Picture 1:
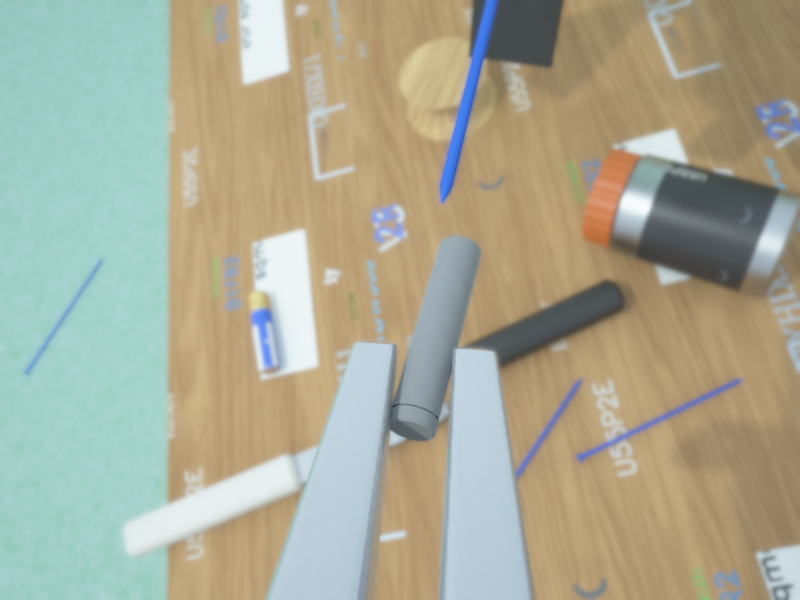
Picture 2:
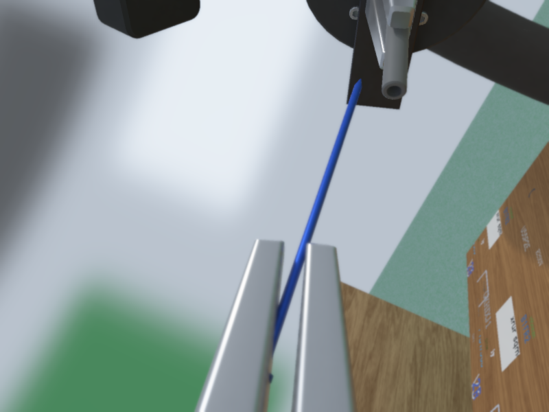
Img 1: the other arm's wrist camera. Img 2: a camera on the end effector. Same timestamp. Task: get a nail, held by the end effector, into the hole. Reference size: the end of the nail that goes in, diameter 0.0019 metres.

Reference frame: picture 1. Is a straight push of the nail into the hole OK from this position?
Not yet. Swing the nail's back end 2° to the right and 8° further from the camera, pivoting on its tip. Move the nail 4.4 mm to the right and 8.2 mm further from the camera. Then slide it straight in.
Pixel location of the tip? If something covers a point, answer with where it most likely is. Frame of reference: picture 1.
(441, 203)
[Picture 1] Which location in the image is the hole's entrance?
(461, 248)
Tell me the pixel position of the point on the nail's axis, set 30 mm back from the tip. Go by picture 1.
(481, 42)
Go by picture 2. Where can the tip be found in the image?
(360, 79)
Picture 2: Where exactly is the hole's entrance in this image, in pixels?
(394, 91)
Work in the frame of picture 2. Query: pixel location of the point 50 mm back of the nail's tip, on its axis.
(304, 245)
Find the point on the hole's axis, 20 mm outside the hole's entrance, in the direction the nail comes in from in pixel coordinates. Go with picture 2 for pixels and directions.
(390, 151)
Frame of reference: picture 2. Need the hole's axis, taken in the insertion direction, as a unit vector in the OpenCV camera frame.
[0.17, -0.82, 0.54]
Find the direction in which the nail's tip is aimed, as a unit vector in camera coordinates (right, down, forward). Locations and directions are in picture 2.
[0.31, -0.79, 0.53]
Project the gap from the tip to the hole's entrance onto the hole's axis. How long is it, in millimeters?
0.2 mm
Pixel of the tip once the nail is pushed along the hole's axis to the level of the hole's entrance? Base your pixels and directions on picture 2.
(360, 78)
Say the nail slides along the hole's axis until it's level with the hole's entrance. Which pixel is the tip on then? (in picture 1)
(441, 204)
